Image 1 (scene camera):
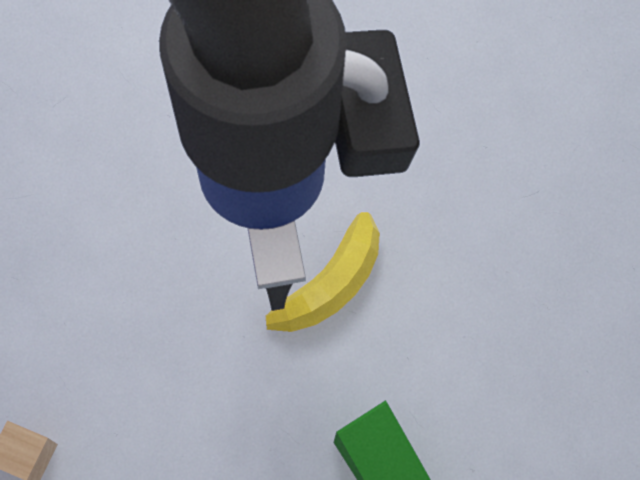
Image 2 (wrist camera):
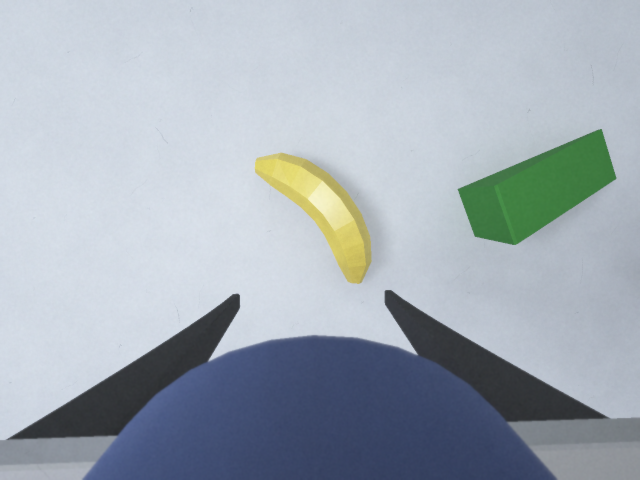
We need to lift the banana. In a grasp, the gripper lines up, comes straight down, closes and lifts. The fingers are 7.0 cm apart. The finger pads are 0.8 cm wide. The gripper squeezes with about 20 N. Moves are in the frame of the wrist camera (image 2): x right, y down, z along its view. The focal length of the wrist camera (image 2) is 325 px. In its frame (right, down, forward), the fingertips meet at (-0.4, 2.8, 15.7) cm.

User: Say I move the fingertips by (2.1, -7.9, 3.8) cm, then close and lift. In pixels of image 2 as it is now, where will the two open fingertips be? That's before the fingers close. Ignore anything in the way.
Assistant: (290, 157) and (406, 155)

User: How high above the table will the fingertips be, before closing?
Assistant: 1.5 cm

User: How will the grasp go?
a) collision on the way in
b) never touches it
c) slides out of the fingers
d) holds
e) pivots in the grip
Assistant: a

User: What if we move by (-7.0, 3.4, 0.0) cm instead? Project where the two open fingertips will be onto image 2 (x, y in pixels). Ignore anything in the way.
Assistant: (95, 371) and (241, 367)

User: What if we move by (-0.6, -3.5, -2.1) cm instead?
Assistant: (212, 226) and (380, 223)

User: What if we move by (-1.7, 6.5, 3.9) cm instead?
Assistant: (227, 397) and (343, 393)

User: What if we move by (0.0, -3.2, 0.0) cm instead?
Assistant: (240, 233) and (384, 230)
